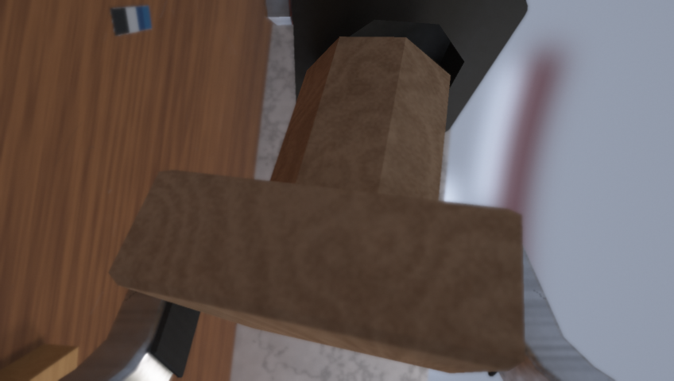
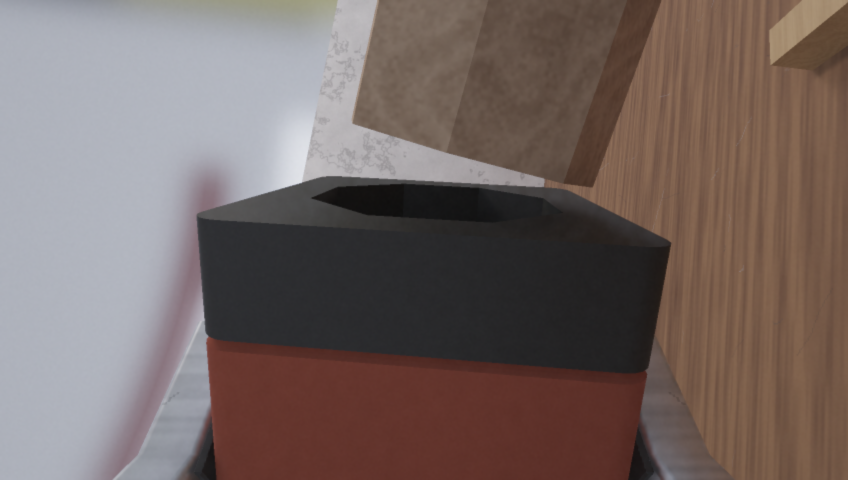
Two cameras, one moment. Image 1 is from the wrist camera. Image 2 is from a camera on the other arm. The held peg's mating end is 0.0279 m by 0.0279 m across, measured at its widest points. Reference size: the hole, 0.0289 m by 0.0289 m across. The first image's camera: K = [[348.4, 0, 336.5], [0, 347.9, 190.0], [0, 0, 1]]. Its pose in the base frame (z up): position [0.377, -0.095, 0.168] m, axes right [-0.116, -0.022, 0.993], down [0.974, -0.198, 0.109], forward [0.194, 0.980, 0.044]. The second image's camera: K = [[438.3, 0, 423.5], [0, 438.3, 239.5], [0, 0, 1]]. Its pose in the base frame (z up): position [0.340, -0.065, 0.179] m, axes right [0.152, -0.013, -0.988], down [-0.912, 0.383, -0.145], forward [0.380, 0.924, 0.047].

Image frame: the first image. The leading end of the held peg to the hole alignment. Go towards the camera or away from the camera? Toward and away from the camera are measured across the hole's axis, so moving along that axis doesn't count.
Away
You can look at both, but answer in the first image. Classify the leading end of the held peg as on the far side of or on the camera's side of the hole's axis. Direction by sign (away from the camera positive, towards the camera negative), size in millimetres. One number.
-2.4
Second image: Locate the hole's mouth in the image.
(436,198)
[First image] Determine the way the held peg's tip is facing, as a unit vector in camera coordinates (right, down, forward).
[0.21, -0.88, 0.43]
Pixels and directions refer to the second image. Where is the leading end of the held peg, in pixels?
(466,152)
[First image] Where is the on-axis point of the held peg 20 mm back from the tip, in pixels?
(359,177)
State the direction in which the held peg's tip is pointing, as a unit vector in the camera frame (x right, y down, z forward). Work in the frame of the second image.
[-0.26, 0.93, 0.25]
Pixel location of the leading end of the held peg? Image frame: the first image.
(376,93)
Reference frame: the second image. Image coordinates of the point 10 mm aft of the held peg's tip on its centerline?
(491,66)
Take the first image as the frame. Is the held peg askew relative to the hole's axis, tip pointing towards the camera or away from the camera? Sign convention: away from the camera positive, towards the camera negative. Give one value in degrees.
4
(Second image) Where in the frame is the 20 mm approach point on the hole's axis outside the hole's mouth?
(445,27)
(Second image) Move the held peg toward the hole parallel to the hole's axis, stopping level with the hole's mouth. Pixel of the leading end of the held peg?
(463,201)
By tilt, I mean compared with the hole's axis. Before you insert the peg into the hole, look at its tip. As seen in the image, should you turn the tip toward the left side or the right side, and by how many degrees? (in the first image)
The left side, 12 degrees
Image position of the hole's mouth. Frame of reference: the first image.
(389,78)
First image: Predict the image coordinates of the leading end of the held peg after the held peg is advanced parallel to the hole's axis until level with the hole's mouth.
(375,71)
